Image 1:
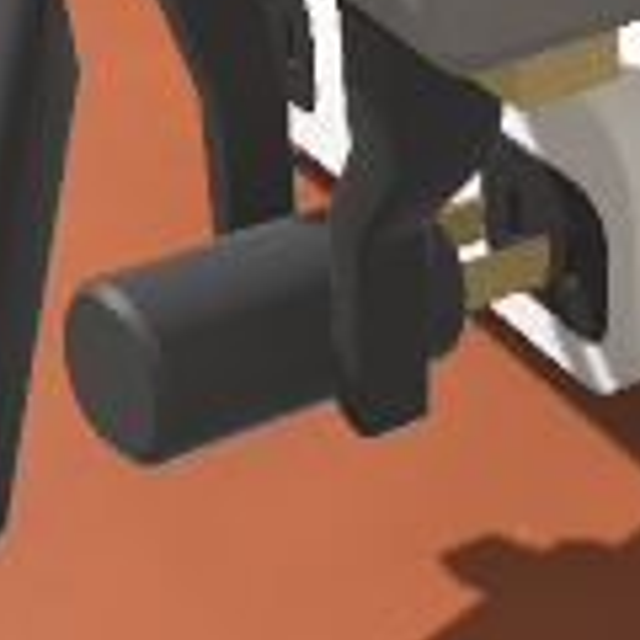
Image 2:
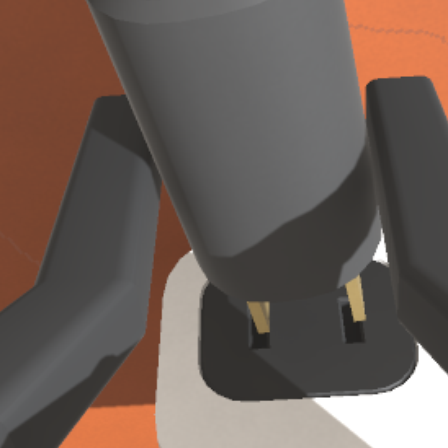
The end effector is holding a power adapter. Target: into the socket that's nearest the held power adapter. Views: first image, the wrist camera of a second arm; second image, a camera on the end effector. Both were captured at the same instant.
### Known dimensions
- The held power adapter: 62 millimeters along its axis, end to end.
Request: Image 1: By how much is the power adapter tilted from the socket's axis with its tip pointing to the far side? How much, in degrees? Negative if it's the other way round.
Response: 10
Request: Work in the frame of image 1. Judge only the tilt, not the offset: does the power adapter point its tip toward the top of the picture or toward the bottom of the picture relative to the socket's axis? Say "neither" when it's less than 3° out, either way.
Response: neither
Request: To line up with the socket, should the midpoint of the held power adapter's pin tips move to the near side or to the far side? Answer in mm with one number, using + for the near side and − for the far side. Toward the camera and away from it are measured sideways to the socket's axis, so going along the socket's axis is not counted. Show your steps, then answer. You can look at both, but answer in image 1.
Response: Image 1: tip at (513, 237), socket at (541, 235)
Image 2: tip at (310, 307), socket at (304, 322)
Let g be the gap along the axis, d the offset away from image 1's camera, and s the offset downward in image 1
s ≈ -0.9 mm
In image 1 it looks 3.5 mm out along the axis: 0.88 g + 0.48 d = 3.5
In image 2 it looks 0.9 mm across the axis (right is positive): 0.79 d - 0.61 s = 0.9
Solving: g = 3.7 mm, d = 0.4 mm
Final answer: 0.4
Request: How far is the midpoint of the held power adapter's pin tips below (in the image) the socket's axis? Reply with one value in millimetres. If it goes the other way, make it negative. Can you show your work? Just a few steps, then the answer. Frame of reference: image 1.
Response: Tip at (513, 237), socket at (541, 235)
Gap along the axis ≈ 3.7 mm
Pushed straight in, it lands at (537, 229)
Its miss has a component of 7.3 px toward the top of the picture
Scale that way ≈ 7.78 px/mm
Offset = 7.3 / 7.78 = 0.9 mm
Final answer: -0.9
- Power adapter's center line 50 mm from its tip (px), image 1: (193, 346)
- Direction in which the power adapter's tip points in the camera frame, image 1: [0.80, -0.16, 0.58]
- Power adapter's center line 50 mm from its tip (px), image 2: (228, 30)
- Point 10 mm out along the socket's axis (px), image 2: (301, 273)
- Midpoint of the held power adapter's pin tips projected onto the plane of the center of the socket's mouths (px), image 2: (311, 325)
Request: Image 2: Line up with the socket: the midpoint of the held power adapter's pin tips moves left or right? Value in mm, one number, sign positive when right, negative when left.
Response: -0.9
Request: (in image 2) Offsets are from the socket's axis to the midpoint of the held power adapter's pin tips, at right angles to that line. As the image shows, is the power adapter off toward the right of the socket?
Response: Yes
